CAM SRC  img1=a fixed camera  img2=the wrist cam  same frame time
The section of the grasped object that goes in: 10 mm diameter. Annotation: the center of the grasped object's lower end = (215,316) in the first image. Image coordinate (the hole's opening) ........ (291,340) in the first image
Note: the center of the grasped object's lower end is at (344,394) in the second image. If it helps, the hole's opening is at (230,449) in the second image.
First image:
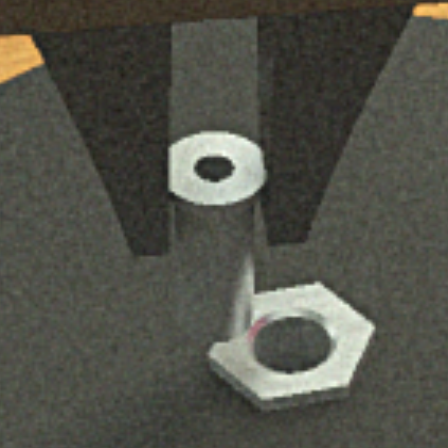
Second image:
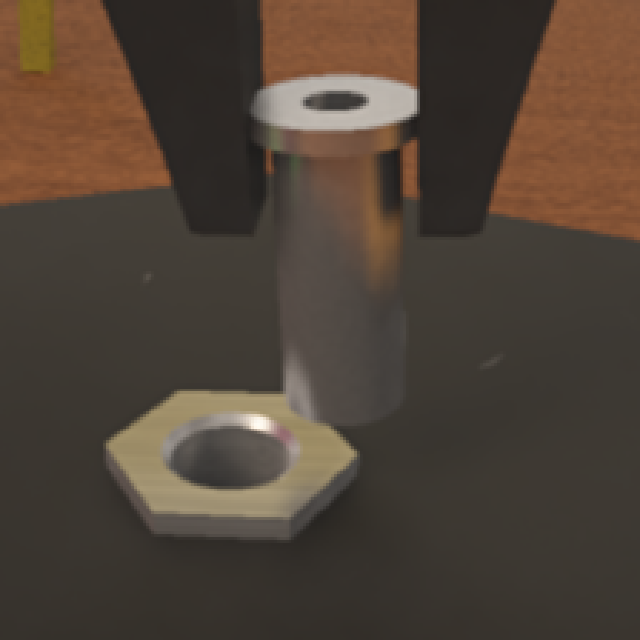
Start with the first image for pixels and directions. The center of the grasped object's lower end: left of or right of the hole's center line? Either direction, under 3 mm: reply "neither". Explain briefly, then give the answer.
Lower end at (215,316), hole at (291,340)
Gap along the axis ≈ 6.3 mm
Pushed straight in, it lands at (218,350)
Its miss has a component of 74.3 px left
Scale that way ≈ 7.66 px/mm
Offset = 74.3 / 7.66 = 9.7 mm
Answer: left
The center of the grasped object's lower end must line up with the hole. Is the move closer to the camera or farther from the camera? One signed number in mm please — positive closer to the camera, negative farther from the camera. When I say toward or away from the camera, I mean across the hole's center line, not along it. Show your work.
The first image: lower end at (215,316), hole at (291,340)
The second image: lower end at (344,394), hole at (230,449)
Let g be the gap along the axis, d the offset away from the first image's camera, and s the offset to the right in the first image
s ≈ -9.7 mm
In the first image it looks 3.9 mm out along the axis: 0.71 g + 0.71 d + 0.01 s = 3.9
In the second image it looks 4.5 mm out along the axis: 0.83 g - 0.54 d + 0.12 s = 4.5
Solving: g = 6.4 mm, d = -0.7 mm
Answer: -0.7
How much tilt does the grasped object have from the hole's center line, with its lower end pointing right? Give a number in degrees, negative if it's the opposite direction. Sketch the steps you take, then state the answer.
Lower end at (215,316)
20 mm back along its center line: (214,201)
If it were straight, that would be at (205,203)
The difference has a component of 9.6 px right
At about 7.91 px/mm, that's 9.6 / 7.91 = 1.2 mm
Its rear end leans asin(1.2 / 20) = 3° that way, so its lower end points left
Answer: -3
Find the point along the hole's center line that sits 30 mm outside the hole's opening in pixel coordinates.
(279,171)
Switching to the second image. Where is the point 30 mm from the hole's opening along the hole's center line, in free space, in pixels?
(228,119)
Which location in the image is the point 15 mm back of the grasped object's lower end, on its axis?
(339,230)
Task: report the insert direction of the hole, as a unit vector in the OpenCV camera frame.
[-0.06, 0.92, 0.38]
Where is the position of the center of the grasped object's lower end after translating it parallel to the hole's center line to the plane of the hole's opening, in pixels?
(342,456)
